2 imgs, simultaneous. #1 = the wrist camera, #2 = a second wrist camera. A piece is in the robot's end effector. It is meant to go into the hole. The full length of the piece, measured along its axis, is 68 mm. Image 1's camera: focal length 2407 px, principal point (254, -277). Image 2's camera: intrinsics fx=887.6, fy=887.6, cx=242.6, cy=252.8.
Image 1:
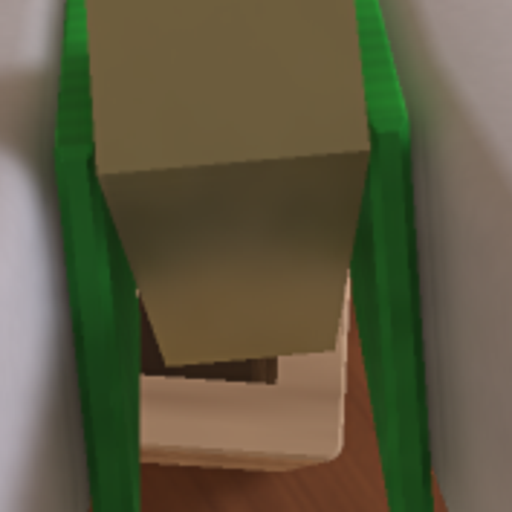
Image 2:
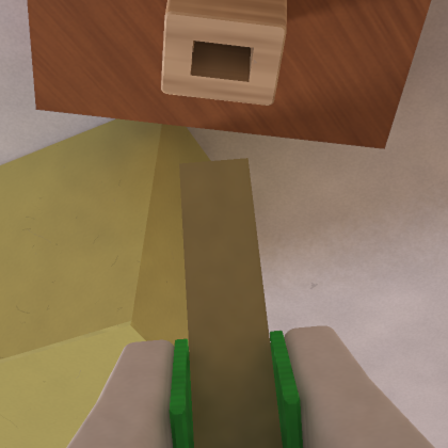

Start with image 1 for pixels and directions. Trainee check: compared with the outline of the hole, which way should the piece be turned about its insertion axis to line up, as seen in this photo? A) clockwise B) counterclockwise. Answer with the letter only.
A

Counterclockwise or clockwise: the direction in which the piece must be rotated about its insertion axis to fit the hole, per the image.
clockwise

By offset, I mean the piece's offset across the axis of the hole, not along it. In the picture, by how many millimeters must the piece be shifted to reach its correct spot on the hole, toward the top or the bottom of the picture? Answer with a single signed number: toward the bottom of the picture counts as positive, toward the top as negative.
-1 mm

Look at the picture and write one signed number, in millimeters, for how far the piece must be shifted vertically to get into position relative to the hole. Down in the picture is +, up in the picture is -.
-1 mm

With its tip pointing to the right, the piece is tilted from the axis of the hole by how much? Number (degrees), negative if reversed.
7

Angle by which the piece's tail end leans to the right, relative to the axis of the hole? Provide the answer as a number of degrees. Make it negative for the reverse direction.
-7

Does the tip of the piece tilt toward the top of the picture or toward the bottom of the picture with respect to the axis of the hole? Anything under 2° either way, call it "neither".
Down

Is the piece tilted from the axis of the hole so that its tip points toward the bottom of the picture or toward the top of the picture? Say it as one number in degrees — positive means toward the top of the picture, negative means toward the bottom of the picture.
-3
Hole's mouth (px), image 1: (208, 327)
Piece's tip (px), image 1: (245, 298)
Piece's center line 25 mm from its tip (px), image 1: (240, 237)
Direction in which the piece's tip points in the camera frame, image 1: [0.01, 0.37, 0.93]
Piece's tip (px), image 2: (215, 177)
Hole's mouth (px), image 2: (221, 61)
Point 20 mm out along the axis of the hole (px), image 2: (215, 129)
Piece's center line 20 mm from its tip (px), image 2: (223, 270)
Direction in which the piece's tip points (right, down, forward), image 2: [-0.08, -0.78, 0.62]
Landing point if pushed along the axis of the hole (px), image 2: (225, 58)
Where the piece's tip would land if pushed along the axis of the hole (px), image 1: (199, 338)

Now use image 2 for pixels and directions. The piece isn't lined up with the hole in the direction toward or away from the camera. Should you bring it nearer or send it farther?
Farther

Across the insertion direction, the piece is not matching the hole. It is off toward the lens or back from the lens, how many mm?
Toward the lens, 1 mm.
